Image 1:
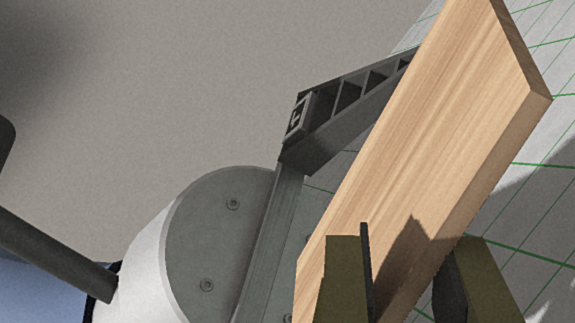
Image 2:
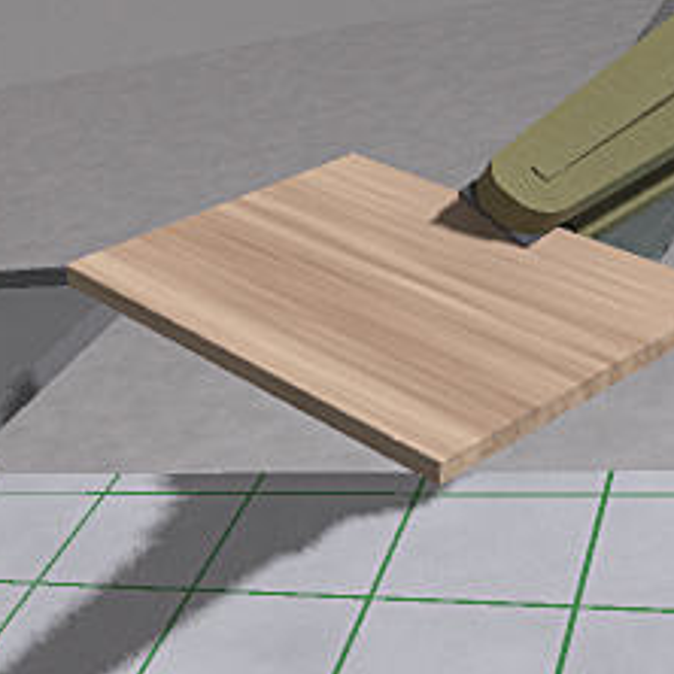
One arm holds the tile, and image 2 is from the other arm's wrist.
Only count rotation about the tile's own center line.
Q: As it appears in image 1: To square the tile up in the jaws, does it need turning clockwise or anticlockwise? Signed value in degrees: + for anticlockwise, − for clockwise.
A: 26
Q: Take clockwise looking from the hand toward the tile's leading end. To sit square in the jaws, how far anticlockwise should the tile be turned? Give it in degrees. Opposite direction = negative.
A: 26
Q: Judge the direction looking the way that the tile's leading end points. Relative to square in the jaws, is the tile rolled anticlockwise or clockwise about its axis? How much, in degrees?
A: 26 degrees clockwise
